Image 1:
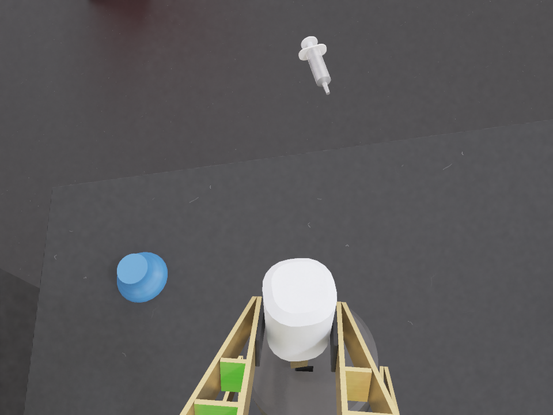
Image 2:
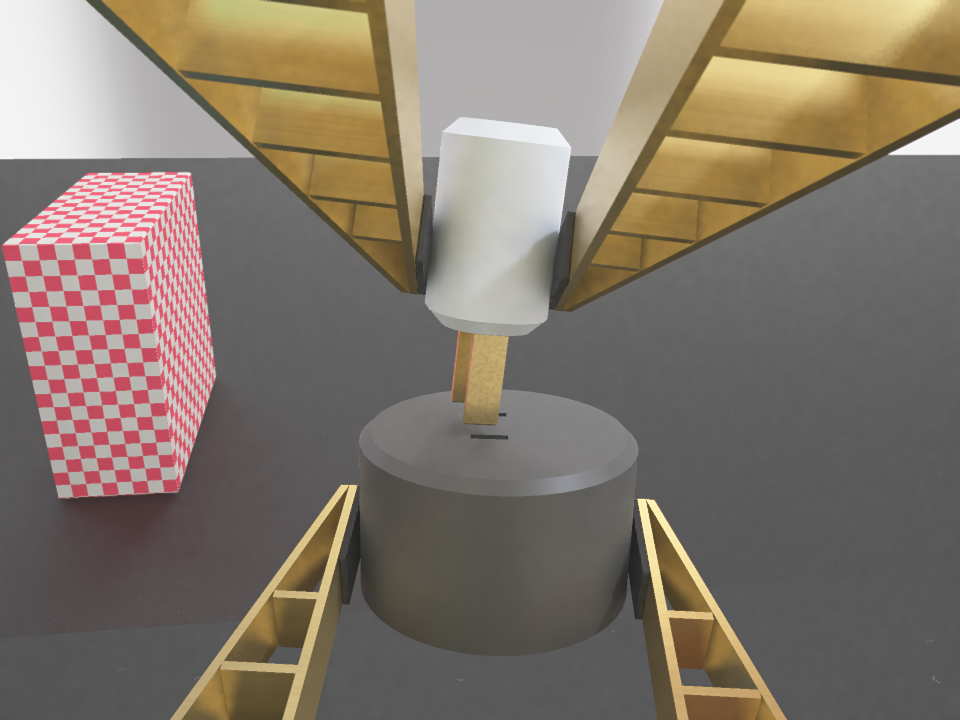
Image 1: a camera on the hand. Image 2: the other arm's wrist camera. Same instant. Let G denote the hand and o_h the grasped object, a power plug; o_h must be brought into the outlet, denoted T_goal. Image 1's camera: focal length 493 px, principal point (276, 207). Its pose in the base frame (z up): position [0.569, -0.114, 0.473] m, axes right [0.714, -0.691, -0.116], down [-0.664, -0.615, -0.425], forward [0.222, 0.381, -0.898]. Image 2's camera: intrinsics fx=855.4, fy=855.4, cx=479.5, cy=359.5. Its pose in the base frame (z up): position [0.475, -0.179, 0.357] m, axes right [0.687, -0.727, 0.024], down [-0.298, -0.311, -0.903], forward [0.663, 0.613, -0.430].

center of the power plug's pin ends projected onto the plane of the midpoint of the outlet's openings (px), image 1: (296, 351)
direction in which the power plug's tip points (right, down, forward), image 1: [0.01, 0.58, 0.81]
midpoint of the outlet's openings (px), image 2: (489, 425)
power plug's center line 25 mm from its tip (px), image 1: (297, 324)
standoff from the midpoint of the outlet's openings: 2.4 mm
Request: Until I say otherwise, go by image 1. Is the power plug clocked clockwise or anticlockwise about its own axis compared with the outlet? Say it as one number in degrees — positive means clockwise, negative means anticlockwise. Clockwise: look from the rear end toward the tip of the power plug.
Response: -12
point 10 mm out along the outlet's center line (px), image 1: (303, 343)
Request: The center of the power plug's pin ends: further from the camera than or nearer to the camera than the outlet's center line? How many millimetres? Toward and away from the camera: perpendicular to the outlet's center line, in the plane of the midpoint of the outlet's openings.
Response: further, 0.8 mm
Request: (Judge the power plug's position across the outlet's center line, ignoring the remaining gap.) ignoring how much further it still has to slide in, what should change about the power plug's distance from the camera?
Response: make it closer
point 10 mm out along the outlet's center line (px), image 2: (490, 375)
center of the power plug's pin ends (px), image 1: (296, 349)
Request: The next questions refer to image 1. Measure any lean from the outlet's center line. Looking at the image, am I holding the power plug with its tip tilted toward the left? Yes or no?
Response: Yes
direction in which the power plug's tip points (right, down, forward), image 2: [-0.12, 0.96, 0.25]
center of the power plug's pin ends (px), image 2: (472, 412)
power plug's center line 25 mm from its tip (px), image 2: (488, 285)
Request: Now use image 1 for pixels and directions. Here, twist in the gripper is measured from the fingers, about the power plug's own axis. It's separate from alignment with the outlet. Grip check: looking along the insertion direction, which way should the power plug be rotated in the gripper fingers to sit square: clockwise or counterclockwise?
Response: Clockwise
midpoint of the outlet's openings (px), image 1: (304, 352)
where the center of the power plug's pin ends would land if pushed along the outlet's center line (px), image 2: (472, 424)
